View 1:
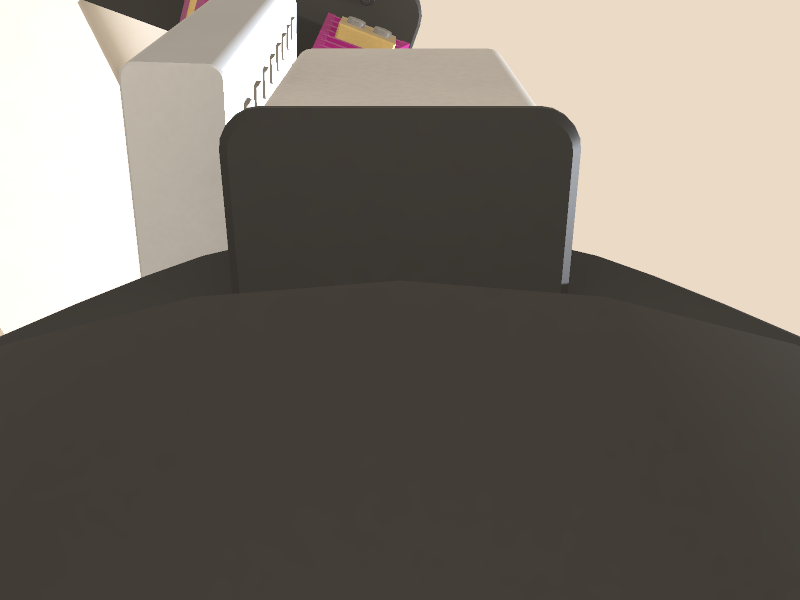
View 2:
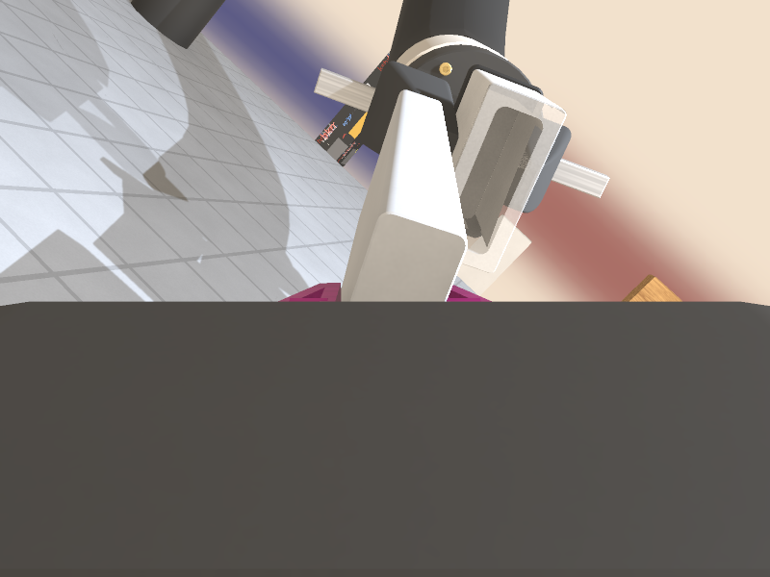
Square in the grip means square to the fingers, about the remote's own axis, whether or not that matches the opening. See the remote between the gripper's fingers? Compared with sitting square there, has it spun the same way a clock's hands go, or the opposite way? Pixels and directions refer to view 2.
It has spun the same way as a clock's hands, by 18°.
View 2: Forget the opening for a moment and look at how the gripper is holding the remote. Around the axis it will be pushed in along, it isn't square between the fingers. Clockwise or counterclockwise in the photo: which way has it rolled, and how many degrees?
clockwise, 18 degrees
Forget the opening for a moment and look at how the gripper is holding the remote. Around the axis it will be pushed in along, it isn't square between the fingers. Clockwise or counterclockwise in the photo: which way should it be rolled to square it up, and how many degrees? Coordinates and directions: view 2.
counterclockwise, 18 degrees
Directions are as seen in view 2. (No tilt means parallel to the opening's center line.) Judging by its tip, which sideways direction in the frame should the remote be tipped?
Left
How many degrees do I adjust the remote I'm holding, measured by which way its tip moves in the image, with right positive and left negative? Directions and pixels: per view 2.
-3°
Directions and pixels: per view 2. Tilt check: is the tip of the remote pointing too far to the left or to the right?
right
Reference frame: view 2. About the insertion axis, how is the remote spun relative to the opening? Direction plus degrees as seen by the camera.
CCW 2°
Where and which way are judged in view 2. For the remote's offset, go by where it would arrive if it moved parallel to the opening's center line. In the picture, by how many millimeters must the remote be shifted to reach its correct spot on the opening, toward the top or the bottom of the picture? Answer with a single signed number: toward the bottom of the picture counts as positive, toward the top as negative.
+6.0 mm
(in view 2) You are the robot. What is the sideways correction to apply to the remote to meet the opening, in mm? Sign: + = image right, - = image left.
+28.7 mm
